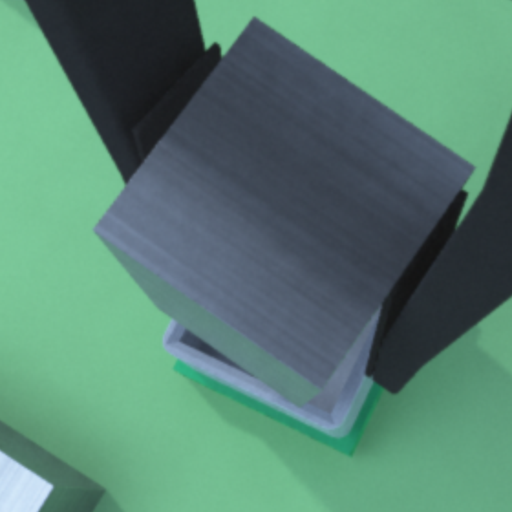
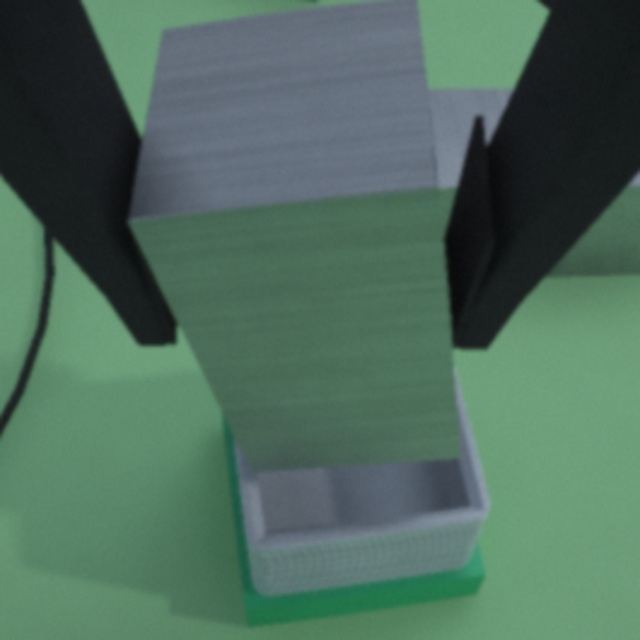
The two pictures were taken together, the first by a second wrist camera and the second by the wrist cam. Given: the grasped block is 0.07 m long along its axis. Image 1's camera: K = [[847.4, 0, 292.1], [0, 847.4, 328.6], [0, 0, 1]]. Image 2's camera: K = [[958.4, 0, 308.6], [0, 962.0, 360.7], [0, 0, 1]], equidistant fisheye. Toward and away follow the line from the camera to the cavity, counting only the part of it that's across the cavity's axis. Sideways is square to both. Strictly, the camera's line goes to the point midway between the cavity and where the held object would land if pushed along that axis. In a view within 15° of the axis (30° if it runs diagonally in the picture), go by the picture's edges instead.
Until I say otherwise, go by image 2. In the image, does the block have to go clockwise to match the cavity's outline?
No.
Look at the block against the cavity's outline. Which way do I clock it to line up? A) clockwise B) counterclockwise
B
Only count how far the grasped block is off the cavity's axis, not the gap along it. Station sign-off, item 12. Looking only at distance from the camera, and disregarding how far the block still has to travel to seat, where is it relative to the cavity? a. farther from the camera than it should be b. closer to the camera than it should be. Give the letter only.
a
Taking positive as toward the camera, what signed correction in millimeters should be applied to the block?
+1 mm
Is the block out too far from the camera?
Yes
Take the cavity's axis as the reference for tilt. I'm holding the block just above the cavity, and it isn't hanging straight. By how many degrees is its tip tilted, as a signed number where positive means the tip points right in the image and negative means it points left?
10°
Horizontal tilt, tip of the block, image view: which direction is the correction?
Left
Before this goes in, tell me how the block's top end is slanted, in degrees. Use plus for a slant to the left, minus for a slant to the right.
+10°
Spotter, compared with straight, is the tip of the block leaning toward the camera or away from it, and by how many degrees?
Away from the camera, 2°
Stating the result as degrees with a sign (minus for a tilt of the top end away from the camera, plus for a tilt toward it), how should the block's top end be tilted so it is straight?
-2°
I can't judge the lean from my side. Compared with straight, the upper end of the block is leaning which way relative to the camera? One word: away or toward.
toward
